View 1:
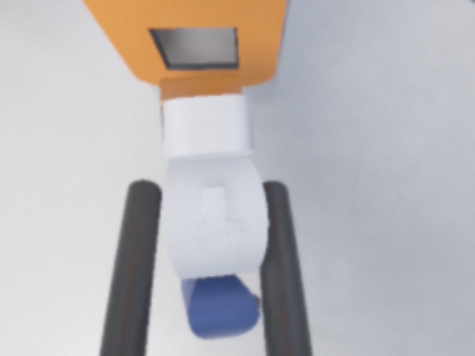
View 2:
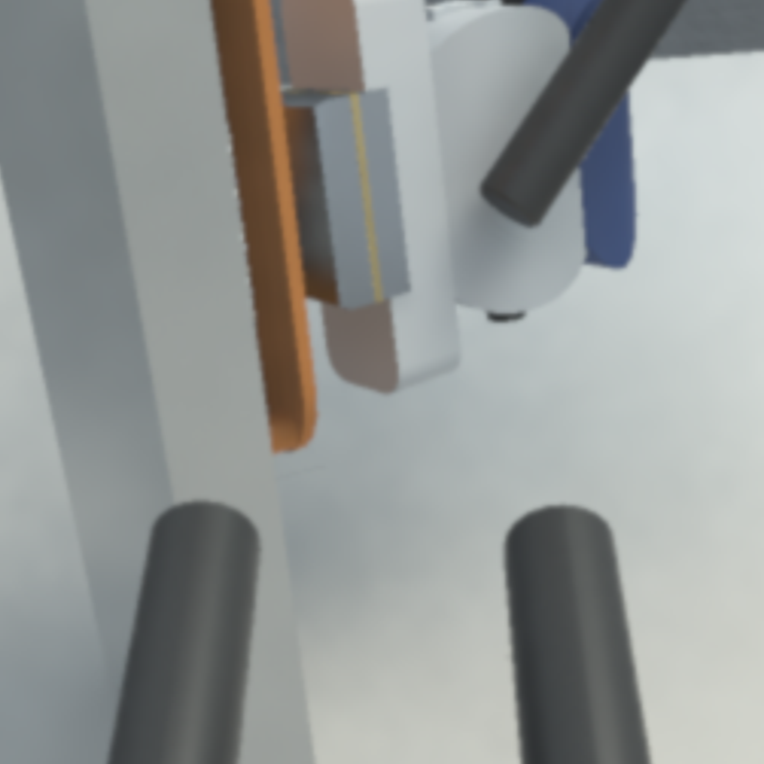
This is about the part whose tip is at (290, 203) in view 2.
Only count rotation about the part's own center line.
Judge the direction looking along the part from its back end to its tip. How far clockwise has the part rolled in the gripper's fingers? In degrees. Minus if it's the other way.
5
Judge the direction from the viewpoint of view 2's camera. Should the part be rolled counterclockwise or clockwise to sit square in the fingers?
Clockwise
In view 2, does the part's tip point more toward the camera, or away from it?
Toward
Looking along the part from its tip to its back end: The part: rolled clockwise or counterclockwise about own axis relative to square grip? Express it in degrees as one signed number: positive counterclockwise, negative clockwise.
5
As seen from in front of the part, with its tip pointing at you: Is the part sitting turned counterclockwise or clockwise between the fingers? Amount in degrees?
Counterclockwise, 5 degrees
